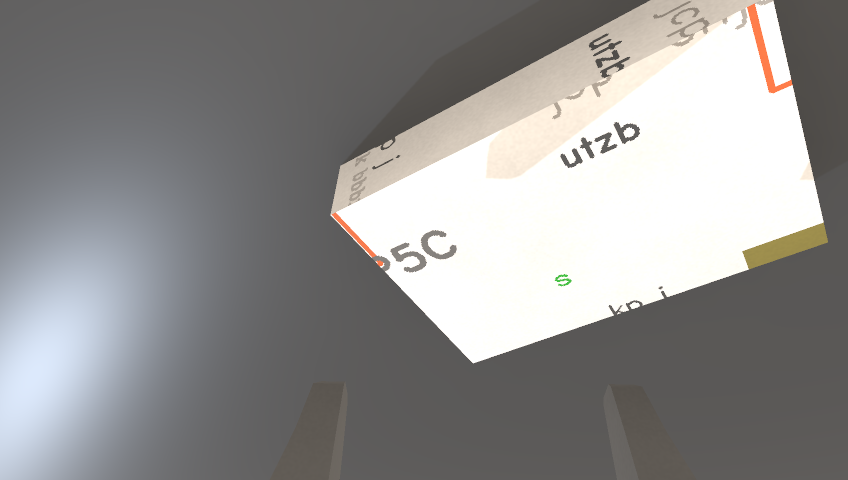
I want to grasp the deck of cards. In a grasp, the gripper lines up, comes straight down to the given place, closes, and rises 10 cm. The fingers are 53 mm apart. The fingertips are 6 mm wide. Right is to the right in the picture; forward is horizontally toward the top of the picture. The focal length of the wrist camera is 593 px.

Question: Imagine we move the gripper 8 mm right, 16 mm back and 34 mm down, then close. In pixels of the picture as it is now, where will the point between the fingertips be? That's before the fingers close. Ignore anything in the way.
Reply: (495, 311)

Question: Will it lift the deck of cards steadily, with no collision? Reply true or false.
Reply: false

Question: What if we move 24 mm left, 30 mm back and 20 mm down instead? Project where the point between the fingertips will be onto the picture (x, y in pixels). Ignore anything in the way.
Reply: (374, 385)

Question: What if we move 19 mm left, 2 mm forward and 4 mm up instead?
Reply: (378, 398)

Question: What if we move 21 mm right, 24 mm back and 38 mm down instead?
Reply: (541, 321)

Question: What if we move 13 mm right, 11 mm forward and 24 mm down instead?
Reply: (530, 268)

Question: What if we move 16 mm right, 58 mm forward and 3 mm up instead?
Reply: (619, 165)
